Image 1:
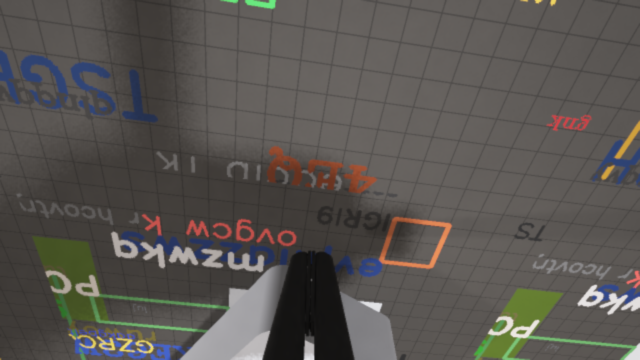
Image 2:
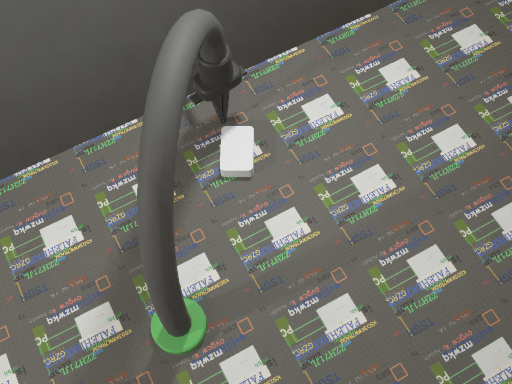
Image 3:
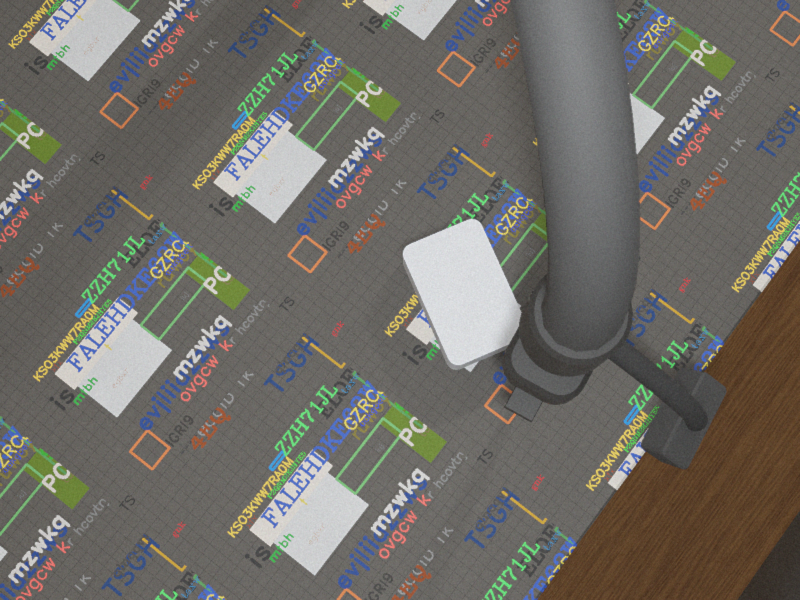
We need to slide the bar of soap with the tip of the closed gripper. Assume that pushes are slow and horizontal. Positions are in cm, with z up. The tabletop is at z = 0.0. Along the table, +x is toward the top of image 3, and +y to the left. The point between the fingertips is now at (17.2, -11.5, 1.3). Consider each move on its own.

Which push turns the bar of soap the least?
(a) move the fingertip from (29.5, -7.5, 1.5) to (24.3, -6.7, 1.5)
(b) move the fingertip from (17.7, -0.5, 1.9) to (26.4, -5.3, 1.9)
(a)

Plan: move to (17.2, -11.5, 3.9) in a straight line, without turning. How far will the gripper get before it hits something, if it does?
All the way

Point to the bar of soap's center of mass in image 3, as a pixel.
(464, 294)
